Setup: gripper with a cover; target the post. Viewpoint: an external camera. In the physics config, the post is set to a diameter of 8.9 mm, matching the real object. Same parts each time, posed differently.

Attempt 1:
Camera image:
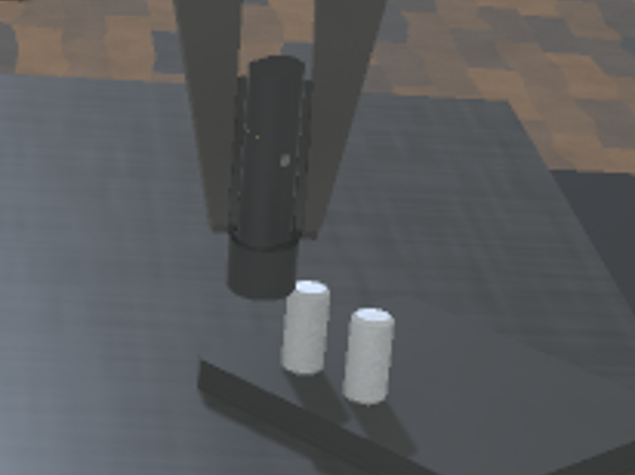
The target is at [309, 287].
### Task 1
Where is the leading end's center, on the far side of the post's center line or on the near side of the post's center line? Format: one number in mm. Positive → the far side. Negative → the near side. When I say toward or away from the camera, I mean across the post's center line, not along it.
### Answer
-7.8
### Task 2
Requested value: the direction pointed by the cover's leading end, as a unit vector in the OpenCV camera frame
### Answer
[-0.03, 0.90, 0.44]

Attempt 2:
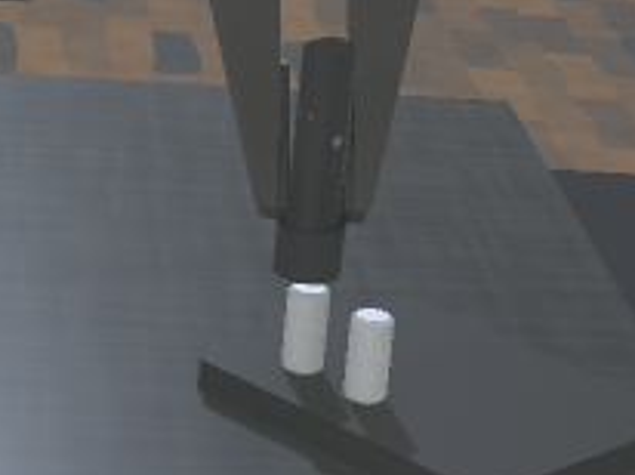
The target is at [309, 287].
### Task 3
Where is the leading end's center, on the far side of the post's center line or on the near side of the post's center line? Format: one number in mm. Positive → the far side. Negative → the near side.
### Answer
-3.7
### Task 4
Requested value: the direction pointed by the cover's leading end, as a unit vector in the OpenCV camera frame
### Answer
[-0.07, 0.92, 0.38]

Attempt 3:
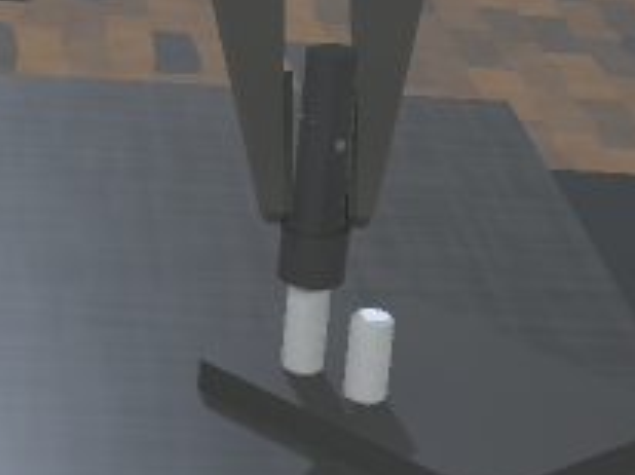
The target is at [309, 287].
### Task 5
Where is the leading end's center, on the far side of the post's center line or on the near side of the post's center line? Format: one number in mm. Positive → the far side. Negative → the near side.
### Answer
0.0
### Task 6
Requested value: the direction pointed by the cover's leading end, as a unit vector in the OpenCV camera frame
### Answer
[-0.06, 0.94, 0.32]

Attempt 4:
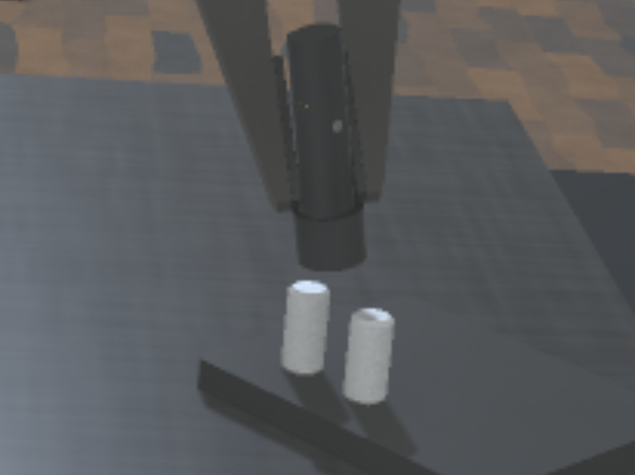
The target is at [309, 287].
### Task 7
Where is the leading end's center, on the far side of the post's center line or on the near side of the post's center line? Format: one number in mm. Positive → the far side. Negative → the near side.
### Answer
-3.2
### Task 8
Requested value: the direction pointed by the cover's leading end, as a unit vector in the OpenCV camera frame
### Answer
[0.11, 0.92, 0.37]

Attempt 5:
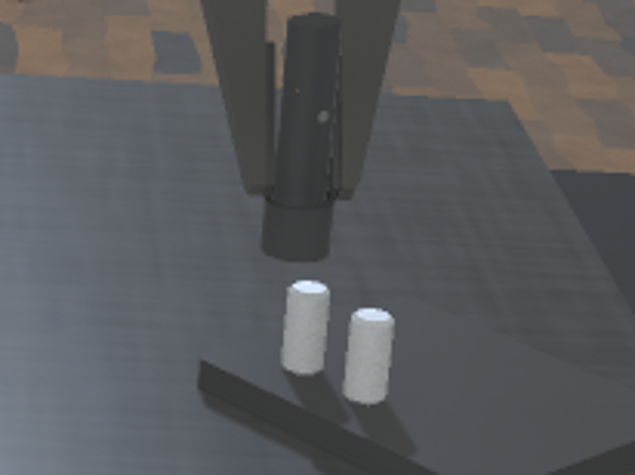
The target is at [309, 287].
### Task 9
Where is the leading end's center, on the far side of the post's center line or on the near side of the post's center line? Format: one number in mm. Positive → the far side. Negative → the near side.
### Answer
-5.0
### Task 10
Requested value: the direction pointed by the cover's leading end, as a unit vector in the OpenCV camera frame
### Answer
[-0.05, 0.94, 0.33]

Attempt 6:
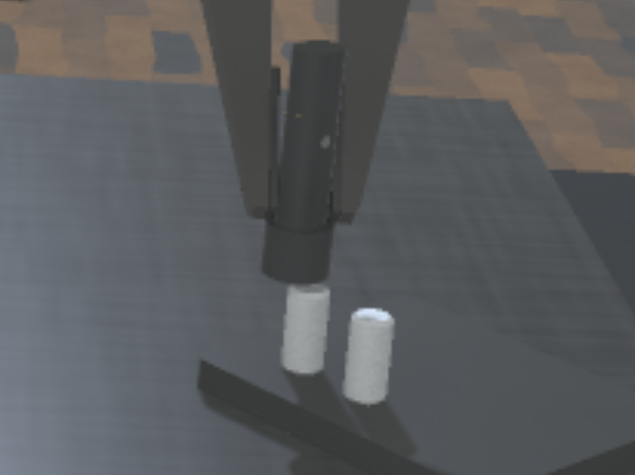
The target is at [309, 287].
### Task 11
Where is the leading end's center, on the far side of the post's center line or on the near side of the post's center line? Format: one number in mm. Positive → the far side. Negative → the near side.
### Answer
3.0
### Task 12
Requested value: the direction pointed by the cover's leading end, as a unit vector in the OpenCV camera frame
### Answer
[-0.08, 0.94, 0.33]
